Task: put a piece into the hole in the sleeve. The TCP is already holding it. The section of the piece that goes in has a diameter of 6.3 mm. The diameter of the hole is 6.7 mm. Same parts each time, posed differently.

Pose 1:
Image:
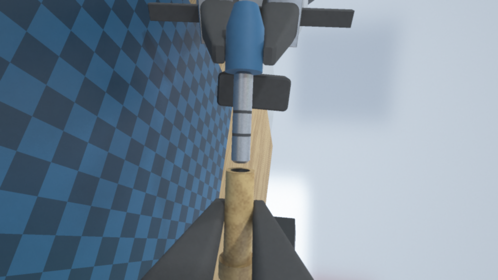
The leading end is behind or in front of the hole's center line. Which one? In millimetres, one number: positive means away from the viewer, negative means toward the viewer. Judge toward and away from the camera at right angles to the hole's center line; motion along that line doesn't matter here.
-0.1

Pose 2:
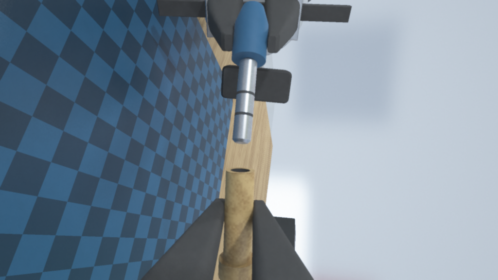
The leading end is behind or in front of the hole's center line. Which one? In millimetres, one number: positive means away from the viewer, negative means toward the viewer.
0.0

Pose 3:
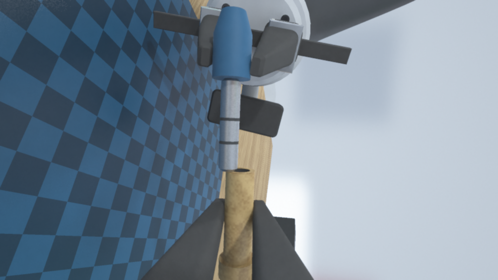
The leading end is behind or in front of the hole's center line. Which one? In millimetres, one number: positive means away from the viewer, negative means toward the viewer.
-1.7

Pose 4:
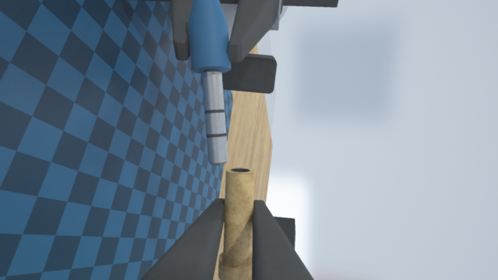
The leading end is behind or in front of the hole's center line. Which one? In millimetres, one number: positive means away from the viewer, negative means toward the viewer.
-3.1

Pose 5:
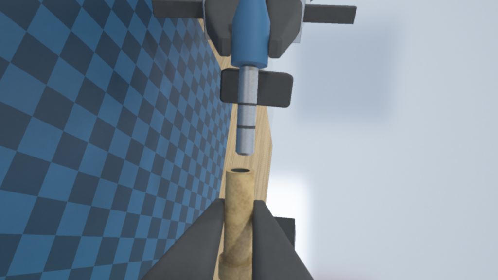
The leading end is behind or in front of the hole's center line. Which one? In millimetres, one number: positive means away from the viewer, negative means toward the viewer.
1.0

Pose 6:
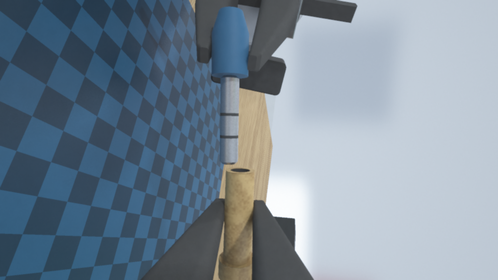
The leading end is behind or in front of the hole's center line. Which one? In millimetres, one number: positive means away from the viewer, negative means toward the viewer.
2.4

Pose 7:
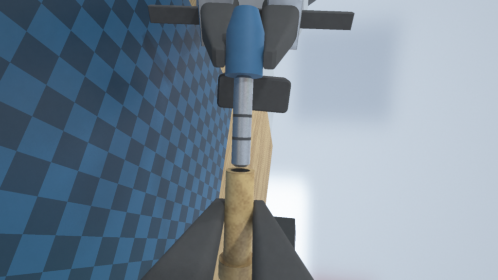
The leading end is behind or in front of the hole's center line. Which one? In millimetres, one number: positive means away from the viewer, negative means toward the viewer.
0.0

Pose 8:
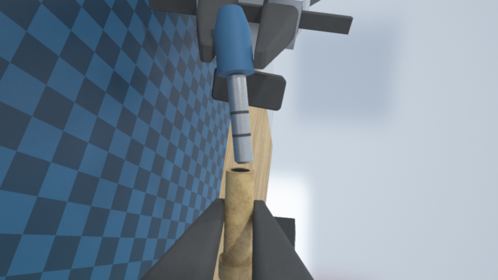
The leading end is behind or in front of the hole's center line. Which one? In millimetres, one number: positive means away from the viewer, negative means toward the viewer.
0.0
